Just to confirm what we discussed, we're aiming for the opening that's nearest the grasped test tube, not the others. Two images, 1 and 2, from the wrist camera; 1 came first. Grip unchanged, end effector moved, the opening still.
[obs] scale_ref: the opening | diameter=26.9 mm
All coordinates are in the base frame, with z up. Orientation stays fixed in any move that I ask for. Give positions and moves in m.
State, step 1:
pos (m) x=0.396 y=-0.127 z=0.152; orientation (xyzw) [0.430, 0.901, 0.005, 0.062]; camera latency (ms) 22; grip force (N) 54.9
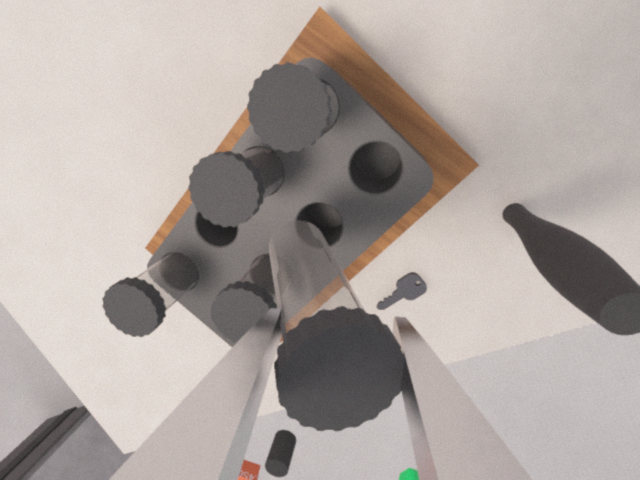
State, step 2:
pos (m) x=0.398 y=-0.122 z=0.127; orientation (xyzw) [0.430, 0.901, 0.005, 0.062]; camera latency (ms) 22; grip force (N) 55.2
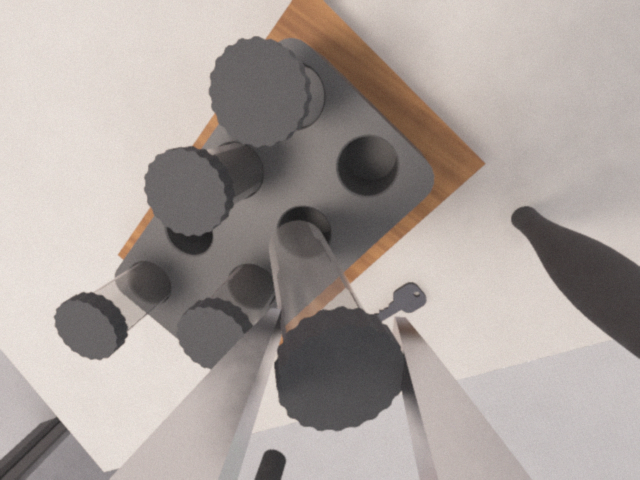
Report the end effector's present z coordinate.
0.127
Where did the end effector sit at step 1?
x=0.396 y=-0.127 z=0.152
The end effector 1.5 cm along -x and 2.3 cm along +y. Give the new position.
x=0.383 y=-0.099 z=0.127
